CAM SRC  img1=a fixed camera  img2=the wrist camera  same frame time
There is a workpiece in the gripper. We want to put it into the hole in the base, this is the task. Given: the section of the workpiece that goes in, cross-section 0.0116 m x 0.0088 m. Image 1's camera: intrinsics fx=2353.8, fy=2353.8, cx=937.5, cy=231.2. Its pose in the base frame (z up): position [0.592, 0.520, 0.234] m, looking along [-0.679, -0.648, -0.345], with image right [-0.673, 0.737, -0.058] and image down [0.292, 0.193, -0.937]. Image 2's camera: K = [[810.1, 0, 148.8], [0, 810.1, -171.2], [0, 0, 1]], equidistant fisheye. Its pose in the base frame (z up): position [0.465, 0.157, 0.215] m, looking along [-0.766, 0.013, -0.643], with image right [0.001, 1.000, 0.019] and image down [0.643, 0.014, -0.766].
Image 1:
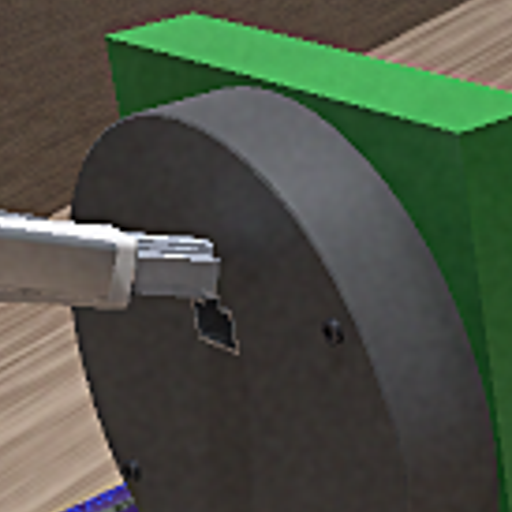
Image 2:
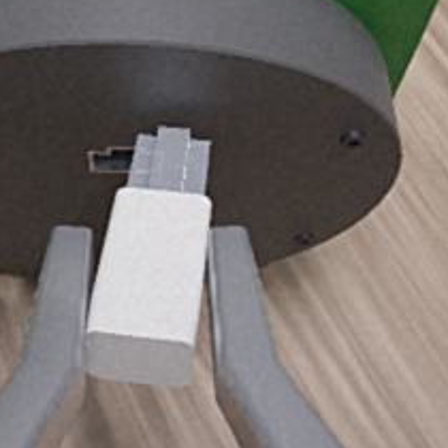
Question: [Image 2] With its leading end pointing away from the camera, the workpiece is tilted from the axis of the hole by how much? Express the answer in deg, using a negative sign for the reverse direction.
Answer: 20.2

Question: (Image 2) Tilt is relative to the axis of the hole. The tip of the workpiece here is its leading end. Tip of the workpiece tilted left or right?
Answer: Right

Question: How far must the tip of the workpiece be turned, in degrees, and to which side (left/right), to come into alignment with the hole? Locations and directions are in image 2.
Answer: 7.5 degrees, left

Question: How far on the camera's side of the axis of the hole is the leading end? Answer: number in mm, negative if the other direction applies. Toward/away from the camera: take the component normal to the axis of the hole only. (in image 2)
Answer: 13

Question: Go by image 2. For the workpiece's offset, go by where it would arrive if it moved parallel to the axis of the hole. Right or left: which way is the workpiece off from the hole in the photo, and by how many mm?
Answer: Right, 8 mm

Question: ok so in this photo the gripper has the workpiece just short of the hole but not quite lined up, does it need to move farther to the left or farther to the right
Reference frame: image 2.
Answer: farther to the left
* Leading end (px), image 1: x=204, y=272
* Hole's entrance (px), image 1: x=215, y=325
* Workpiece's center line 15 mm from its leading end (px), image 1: x=119, y=267
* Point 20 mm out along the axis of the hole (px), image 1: x=113, y=362
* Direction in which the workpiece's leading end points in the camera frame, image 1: [0.75, 0.07, 0.66]
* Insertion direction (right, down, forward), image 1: [0.67, -0.29, 0.68]
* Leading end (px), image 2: x=173, y=151
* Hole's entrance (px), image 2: x=126, y=162
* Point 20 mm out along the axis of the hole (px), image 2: x=124, y=265
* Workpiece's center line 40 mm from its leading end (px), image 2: x=139, y=350
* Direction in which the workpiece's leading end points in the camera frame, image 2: [0.13, -0.34, 0.93]
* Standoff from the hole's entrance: 4 mm
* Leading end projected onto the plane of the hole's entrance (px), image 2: x=172, y=128
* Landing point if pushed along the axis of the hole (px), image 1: x=226, y=265
